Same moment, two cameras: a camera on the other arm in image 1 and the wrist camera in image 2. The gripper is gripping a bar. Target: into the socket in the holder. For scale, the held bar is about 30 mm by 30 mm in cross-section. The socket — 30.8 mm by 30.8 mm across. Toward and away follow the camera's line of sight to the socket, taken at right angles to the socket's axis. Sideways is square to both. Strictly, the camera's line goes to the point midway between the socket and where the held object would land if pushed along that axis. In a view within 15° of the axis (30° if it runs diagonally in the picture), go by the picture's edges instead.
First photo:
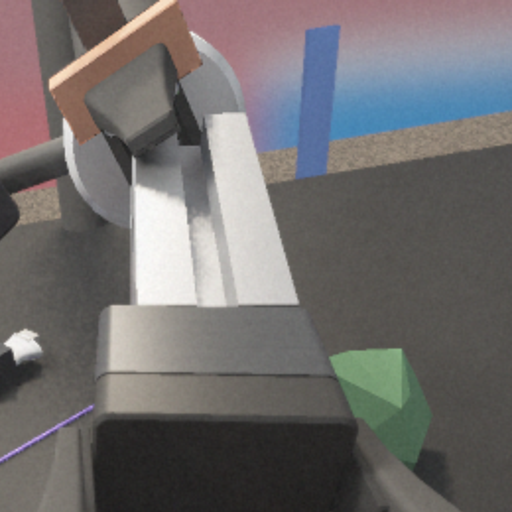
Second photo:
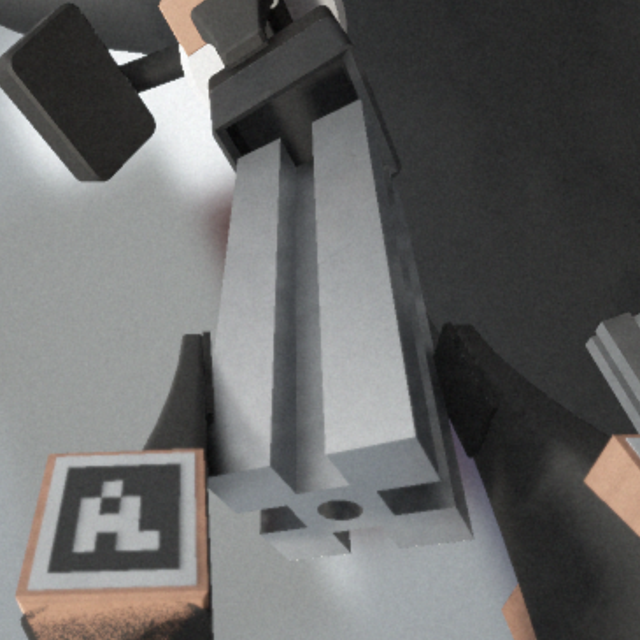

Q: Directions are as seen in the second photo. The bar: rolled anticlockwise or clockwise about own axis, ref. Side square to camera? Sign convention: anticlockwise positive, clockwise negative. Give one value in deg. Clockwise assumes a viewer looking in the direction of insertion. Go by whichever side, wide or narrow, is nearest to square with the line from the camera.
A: 20
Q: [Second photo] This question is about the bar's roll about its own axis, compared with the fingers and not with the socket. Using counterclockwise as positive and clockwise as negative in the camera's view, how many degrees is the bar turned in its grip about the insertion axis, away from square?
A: +30°
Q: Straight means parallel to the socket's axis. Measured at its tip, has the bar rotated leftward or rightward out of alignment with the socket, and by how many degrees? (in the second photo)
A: Rightward, 8°
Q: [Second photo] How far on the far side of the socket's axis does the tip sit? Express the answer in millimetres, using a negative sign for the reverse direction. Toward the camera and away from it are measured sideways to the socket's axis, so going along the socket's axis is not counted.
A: 3
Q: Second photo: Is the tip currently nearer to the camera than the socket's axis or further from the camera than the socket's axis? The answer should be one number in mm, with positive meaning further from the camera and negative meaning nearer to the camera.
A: 3
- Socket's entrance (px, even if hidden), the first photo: [194, 394]
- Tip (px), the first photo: [207, 365]
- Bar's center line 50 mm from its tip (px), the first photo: [191, 234]
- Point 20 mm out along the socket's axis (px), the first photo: [187, 340]
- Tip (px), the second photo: [321, 182]
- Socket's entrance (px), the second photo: [309, 150]
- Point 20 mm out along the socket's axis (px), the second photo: [322, 191]
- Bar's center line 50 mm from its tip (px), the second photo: [330, 333]
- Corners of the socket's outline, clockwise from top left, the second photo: [225, 132], [344, 60], [388, 168], [280, 224]
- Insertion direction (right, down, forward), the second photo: [-0.02, -0.71, 0.71]
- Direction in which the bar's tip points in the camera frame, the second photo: [0.11, -0.75, 0.65]
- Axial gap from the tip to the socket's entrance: 10 mm
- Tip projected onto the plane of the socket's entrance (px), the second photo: [314, 161]
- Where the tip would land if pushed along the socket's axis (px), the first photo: [212, 394]
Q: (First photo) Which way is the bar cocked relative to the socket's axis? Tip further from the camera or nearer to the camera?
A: Further
